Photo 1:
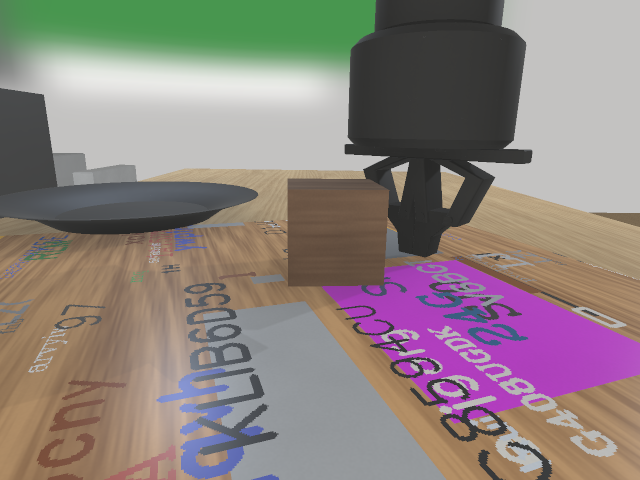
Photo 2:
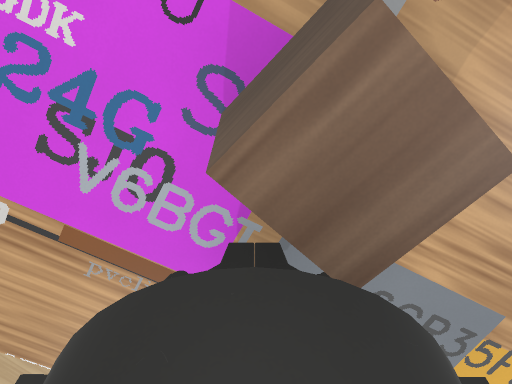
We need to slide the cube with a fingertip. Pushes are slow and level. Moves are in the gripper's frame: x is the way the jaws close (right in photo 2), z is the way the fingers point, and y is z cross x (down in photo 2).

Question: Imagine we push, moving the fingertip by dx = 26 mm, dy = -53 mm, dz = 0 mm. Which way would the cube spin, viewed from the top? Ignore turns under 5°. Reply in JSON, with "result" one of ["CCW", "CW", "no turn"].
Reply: {"result": "CCW"}
